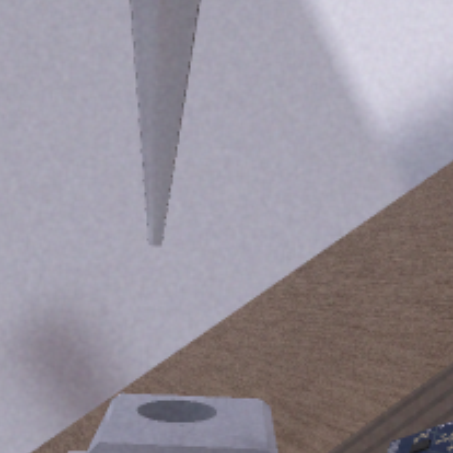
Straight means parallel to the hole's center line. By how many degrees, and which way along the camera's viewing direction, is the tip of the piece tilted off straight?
13° away from the camera

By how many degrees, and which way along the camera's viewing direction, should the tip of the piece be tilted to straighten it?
13° toward the camera

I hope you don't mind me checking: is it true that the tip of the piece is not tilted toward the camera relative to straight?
Yes

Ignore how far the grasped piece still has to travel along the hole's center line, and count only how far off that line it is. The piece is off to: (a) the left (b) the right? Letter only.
a

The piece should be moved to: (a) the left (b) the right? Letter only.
b

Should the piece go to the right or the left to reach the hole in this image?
The right
